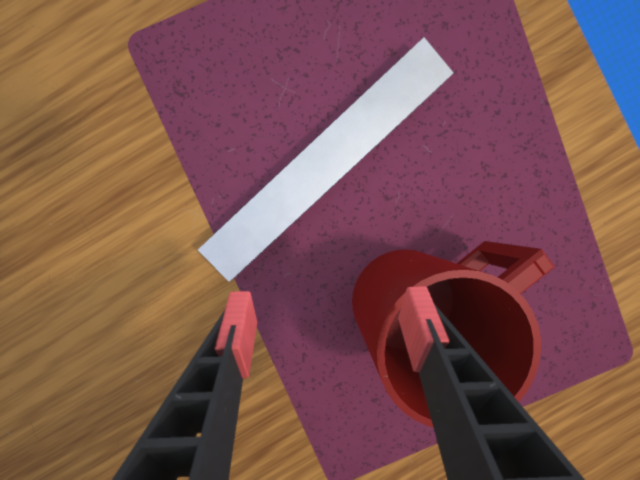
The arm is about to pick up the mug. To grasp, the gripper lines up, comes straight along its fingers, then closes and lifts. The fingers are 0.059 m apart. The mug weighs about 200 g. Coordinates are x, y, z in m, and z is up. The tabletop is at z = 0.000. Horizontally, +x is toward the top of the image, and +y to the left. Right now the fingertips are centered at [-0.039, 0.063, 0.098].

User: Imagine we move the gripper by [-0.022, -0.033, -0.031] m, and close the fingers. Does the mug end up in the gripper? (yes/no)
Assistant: yes

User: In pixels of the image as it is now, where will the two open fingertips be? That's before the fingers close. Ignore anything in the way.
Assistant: [331, 330] and [444, 327]

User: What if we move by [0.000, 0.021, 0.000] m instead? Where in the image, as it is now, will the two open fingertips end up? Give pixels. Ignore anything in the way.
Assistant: [200, 308] and [349, 303]

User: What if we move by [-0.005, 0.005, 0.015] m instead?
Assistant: [229, 335] and [400, 329]
